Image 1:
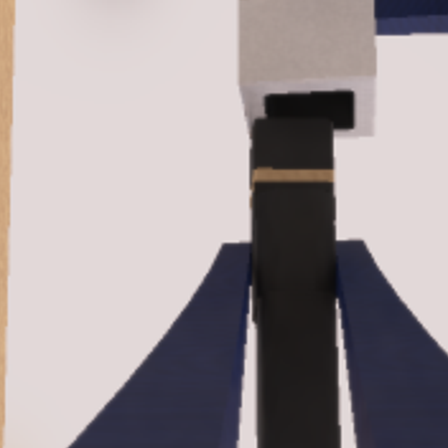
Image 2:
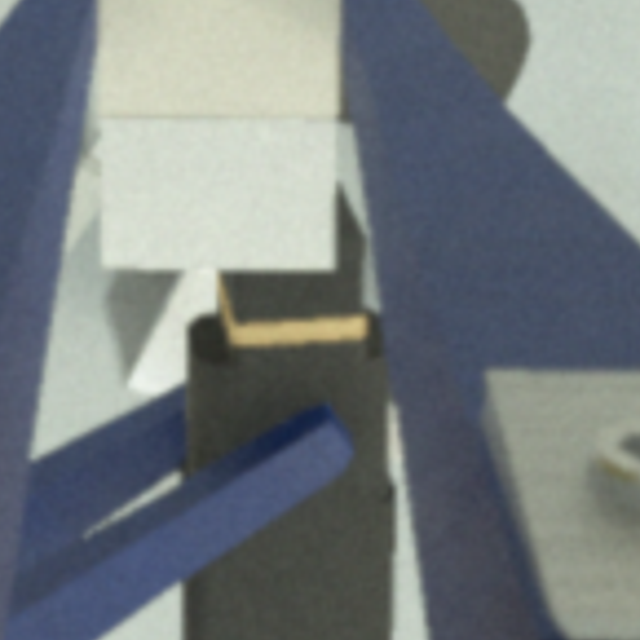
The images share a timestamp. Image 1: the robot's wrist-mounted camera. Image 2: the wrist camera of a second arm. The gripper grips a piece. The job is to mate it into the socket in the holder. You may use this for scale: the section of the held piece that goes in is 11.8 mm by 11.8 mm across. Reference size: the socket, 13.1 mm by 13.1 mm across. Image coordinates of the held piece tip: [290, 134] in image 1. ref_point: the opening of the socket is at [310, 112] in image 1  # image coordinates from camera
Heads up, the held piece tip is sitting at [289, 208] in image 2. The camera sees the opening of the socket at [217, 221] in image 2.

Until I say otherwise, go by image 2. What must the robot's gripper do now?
Turn the piece 8 deg counterclockwise, as seen from its tail end. Move the piece 6.4 mm left and 3.4 mm toward the camera. Then slide it straight in.
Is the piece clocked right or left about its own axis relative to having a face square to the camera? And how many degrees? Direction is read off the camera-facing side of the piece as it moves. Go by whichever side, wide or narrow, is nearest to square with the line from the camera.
right, 10 deg
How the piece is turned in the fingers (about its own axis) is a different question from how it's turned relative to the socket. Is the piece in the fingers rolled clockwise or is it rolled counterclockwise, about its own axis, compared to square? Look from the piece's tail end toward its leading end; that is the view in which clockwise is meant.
clockwise
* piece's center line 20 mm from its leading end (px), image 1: [292, 258]
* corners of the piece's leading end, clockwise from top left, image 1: [254, 117], [331, 118], [323, 149], [251, 149]
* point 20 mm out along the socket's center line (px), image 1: [313, 240]
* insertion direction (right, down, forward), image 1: [0.00, -0.96, 0.29]
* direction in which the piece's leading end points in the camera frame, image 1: [0.00, -0.96, 0.28]
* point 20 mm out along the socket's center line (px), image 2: [216, 418]
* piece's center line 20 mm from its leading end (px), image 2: [287, 403]
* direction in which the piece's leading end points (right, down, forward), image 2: [-0.02, -0.94, -0.34]
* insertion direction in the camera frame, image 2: [-0.01, -0.94, -0.34]
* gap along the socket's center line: 0.2 mm
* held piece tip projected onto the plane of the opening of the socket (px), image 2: [289, 206]
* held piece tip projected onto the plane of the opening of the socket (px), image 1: [290, 132]
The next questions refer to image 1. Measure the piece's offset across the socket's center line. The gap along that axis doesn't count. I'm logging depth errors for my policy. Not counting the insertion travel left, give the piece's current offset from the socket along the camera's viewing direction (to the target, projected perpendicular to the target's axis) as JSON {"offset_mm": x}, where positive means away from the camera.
{"offset_mm": 6.6}
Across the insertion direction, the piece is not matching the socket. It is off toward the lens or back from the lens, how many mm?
Back from the lens, 6.6 mm.
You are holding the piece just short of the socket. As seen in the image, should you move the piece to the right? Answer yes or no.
Yes
